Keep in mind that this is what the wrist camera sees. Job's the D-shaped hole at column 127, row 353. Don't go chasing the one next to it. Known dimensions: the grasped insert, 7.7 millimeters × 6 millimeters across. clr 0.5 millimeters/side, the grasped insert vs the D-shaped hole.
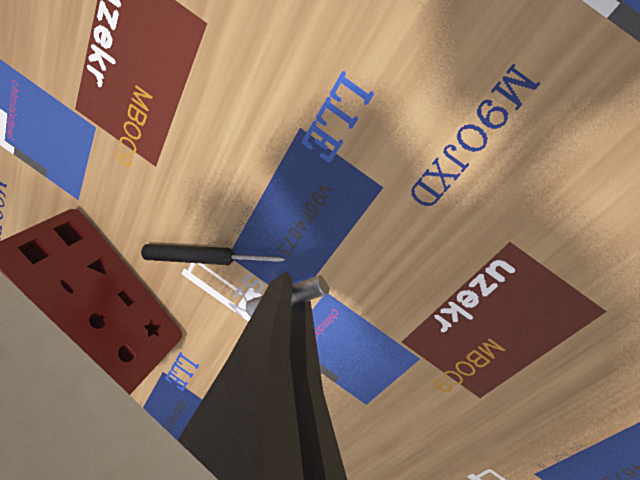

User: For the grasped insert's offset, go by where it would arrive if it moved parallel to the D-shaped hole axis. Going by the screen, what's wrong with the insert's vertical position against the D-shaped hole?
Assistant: It's low
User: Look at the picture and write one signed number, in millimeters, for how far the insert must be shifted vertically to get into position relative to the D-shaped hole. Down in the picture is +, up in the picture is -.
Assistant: -7.3 mm
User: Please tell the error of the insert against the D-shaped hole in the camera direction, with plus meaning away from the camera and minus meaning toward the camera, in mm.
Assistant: +5.6 mm
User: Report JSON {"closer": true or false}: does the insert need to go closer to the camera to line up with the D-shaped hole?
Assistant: {"closer": true}
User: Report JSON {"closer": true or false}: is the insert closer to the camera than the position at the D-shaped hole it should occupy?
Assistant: {"closer": false}
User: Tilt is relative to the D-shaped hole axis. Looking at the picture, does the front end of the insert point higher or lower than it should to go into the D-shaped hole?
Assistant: higher
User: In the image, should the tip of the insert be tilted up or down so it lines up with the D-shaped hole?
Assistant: down
